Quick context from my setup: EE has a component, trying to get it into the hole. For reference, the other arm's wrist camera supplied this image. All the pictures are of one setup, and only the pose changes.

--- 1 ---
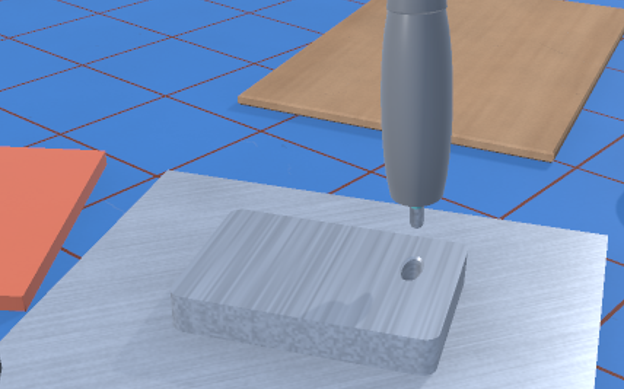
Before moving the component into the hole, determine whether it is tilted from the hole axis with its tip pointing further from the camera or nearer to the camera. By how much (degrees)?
8° nearer
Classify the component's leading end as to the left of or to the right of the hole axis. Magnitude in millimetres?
0.3 mm right
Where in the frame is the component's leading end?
(416, 221)
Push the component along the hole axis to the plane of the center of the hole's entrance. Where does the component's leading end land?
(413, 263)

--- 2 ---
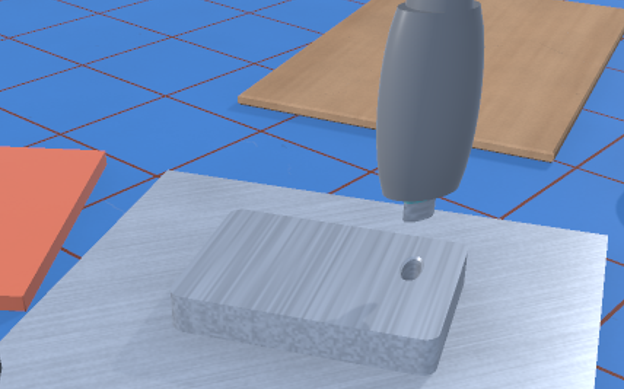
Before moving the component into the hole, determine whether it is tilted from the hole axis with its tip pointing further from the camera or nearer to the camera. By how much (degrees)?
4° nearer
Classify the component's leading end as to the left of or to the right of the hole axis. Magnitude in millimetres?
0.5 mm right
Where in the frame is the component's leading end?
(418, 217)
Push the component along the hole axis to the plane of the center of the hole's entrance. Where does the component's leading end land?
(414, 263)

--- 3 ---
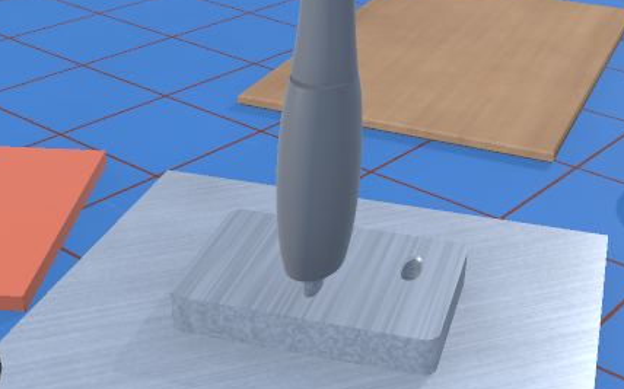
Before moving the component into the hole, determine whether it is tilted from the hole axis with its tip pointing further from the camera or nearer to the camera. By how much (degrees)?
2° nearer
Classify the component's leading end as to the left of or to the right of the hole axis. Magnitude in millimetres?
16.9 mm left
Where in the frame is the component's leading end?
(313, 287)
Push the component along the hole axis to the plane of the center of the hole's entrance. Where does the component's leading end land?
(313, 307)

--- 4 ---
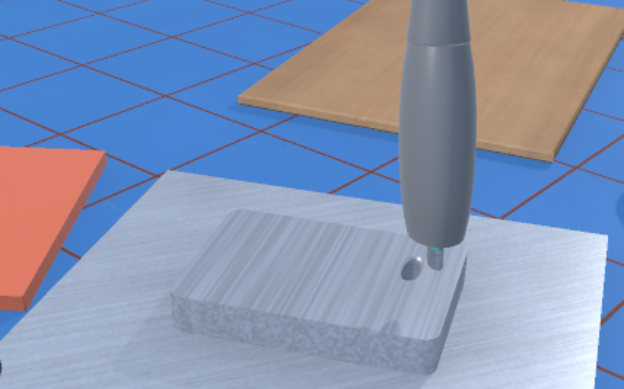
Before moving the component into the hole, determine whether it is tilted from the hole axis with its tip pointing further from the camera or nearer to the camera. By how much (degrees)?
11° nearer
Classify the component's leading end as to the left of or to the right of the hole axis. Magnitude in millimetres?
4.0 mm right
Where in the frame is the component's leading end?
(434, 263)
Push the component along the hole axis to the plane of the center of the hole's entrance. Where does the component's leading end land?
(431, 297)

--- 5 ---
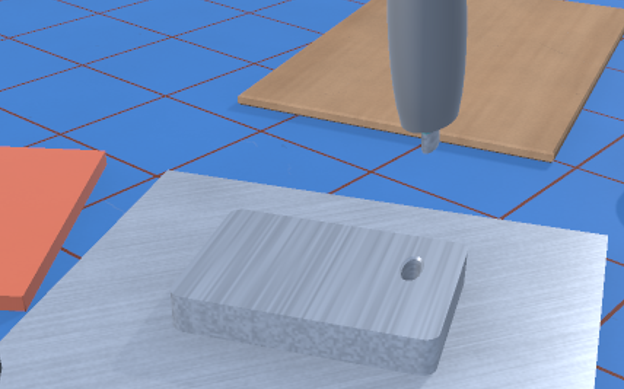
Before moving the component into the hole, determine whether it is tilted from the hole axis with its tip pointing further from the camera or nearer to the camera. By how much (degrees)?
1° nearer
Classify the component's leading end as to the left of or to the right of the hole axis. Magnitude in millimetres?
1.6 mm right
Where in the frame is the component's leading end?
(430, 146)
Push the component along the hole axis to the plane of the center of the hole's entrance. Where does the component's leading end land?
(421, 248)

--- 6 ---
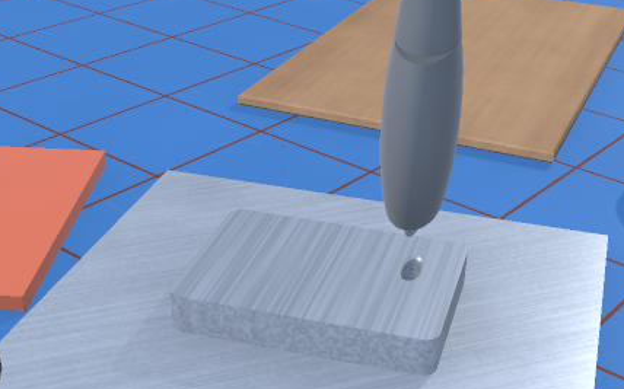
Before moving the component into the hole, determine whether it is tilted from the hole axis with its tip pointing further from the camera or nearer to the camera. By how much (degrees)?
13° further
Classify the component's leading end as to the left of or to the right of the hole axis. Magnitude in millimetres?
0.5 mm left
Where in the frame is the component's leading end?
(412, 224)
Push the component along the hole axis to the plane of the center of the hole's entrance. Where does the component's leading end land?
(408, 275)
